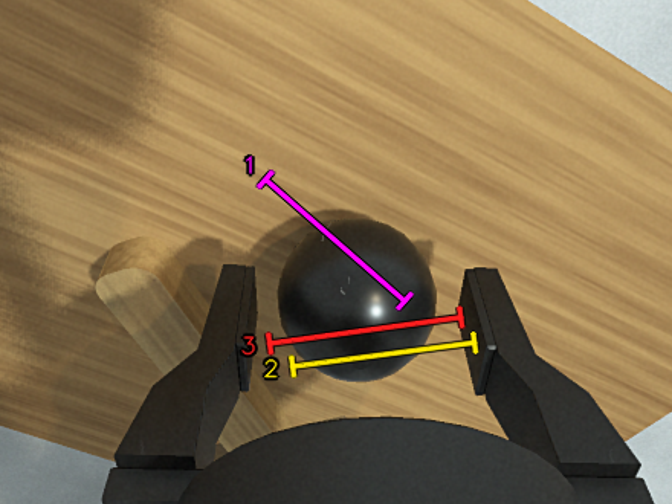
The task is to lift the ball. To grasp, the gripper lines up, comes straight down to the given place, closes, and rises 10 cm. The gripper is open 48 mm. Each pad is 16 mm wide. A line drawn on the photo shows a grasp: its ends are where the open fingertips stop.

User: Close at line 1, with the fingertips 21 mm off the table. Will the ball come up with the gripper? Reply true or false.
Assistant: false
